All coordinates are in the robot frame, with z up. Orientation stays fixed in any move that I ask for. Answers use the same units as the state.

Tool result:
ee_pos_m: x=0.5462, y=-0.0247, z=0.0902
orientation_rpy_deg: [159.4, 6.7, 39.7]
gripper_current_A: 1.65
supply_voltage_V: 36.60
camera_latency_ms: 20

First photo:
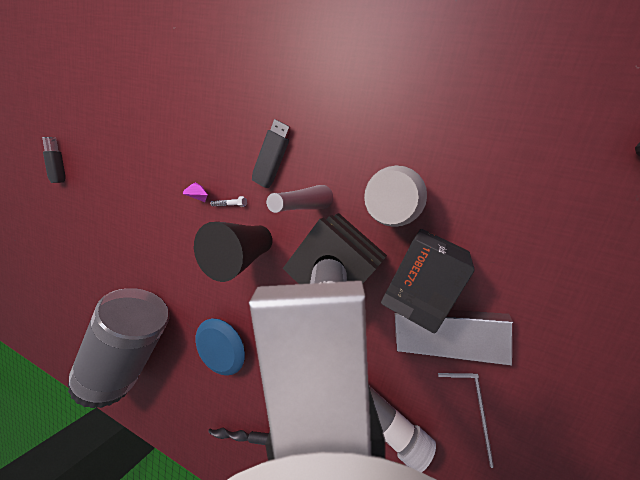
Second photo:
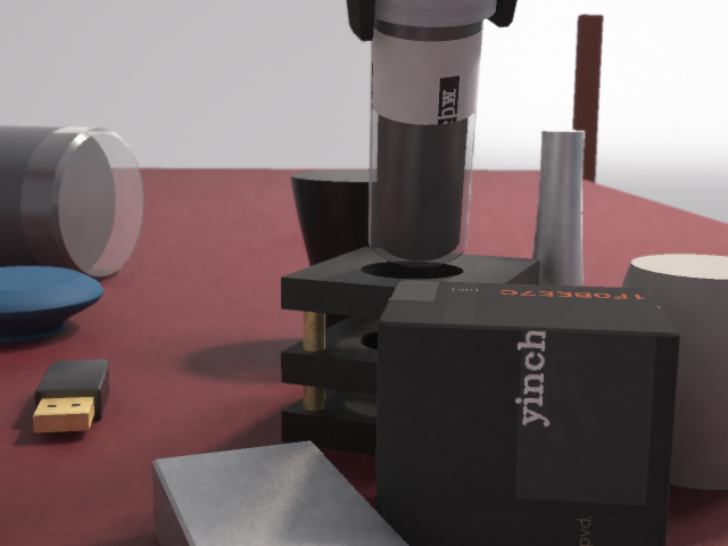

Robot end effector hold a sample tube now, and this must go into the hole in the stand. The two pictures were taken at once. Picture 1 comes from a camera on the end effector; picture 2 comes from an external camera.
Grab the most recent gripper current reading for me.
1.65 A

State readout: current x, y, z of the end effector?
x=0.5462, y=-0.0247, z=0.0902
